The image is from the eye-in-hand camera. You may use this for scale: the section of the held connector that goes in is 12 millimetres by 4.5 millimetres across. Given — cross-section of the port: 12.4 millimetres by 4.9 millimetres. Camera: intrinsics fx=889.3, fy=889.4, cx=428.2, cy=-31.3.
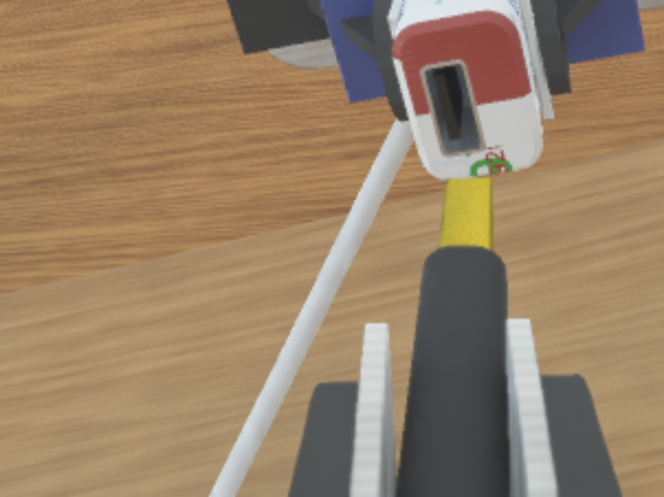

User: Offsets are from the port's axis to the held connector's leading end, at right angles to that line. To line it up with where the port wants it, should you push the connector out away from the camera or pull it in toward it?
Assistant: Push out
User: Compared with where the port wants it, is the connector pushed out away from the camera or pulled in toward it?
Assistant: Pulled in
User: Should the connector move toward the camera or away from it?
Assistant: away
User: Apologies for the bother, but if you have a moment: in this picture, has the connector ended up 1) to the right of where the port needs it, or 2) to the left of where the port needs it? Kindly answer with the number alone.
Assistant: 1
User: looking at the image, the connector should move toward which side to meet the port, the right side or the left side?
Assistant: the left side
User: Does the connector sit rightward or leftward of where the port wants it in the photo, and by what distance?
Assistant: Rightward, 2.8 mm
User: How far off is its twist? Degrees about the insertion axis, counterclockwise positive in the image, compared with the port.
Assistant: -11.2
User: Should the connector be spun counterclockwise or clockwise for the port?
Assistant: Counterclockwise
